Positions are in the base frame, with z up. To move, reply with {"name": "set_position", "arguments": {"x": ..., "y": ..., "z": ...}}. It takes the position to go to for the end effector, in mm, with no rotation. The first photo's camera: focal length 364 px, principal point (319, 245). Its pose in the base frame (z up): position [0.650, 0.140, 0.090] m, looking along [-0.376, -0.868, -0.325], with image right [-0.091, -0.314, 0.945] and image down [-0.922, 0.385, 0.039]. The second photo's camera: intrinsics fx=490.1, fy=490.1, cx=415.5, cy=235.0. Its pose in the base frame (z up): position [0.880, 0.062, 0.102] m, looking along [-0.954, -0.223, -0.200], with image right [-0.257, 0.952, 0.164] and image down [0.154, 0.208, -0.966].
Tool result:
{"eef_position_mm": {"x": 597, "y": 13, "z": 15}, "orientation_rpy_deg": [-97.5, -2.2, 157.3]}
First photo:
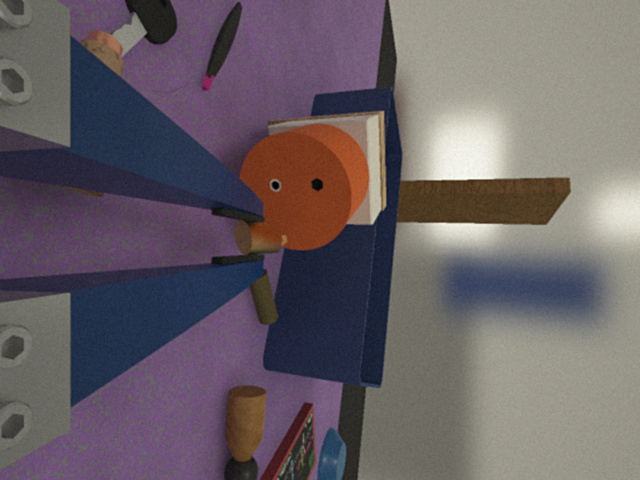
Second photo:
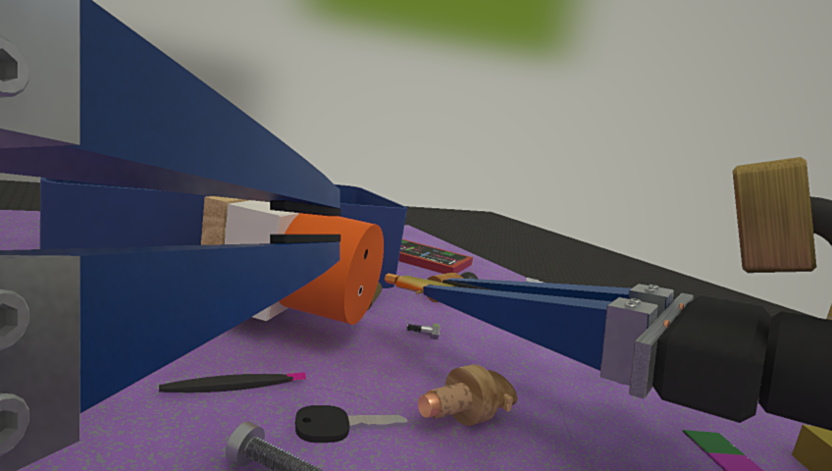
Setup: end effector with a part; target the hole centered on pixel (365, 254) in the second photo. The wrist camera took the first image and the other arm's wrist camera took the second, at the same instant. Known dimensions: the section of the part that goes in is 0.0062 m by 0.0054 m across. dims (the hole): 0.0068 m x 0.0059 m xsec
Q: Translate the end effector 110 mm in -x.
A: {"name": "set_position", "arguments": {"x": 487, "y": 13, "z": 15}}

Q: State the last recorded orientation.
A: [-97.5, -2.2, 157.3]
